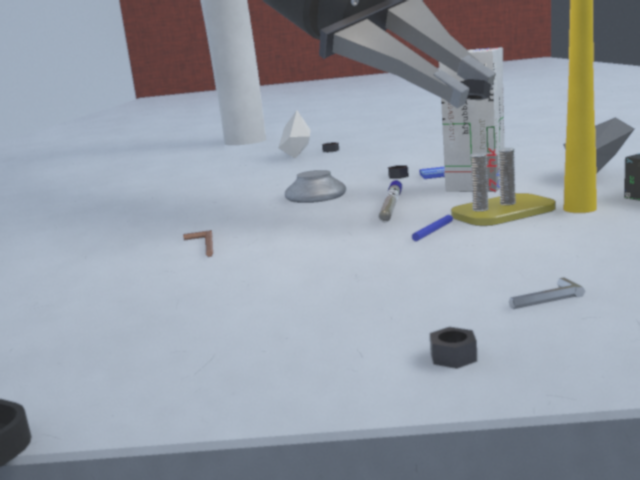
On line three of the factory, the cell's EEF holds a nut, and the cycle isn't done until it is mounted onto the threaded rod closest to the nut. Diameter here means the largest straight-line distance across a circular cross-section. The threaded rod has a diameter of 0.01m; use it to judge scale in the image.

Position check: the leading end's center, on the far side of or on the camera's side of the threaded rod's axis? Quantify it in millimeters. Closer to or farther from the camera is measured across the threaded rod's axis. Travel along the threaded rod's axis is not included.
Can't tell exactly from this view: probably between 0.0 mm and 15.0 mm to the far side. A closer look or another angle would help.
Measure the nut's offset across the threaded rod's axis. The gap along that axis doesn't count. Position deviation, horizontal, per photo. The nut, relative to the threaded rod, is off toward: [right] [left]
Left
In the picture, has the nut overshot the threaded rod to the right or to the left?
It has overshot to the left.
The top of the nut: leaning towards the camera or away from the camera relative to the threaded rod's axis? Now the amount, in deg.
away, 19.4 degrees
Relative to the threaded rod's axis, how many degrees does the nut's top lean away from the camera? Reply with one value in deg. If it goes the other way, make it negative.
19.4
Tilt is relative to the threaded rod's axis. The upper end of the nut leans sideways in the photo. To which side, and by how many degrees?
Right, 8.5°
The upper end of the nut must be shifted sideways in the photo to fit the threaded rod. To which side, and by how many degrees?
Left, 8.5°
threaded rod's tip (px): (478, 154)
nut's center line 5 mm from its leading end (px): (474, 88)
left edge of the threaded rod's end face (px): (470, 154)
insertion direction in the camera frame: [0.10, 0.95, 0.28]
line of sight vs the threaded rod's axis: 79.7 degrees
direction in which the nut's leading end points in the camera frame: [-0.12, 0.99, -0.01]
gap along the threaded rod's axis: 34.0 mm
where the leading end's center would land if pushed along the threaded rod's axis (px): (475, 153)
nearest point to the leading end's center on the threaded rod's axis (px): (476, 97)
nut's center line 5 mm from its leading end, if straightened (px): (473, 88)
